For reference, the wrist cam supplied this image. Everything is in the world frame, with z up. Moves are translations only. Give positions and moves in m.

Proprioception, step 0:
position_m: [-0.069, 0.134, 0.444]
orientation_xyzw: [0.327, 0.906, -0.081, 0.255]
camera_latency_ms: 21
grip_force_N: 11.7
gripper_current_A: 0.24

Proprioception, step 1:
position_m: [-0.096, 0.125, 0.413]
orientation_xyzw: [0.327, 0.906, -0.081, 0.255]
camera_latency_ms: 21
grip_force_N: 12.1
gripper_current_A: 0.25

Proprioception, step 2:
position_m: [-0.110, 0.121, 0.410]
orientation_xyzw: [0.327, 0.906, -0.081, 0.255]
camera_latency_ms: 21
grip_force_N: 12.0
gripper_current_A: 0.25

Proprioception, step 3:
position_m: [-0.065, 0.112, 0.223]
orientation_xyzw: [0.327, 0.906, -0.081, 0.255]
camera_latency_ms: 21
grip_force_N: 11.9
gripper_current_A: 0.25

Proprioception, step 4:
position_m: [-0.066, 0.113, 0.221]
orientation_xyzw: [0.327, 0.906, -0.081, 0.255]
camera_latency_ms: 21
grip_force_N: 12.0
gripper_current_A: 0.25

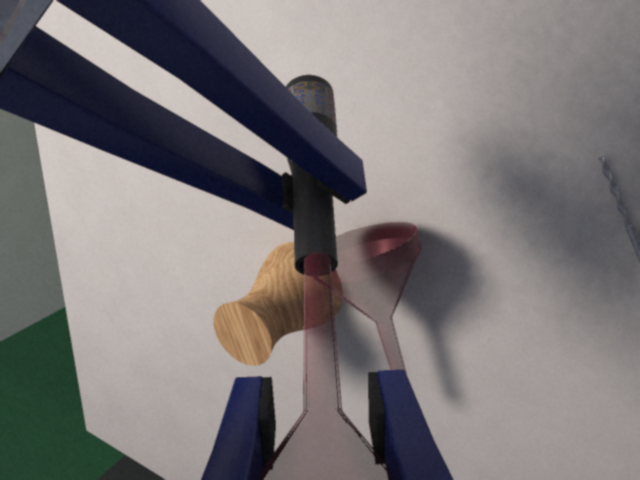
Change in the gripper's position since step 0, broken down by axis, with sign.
[0.003, -0.021, -0.223]
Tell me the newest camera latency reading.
21 ms
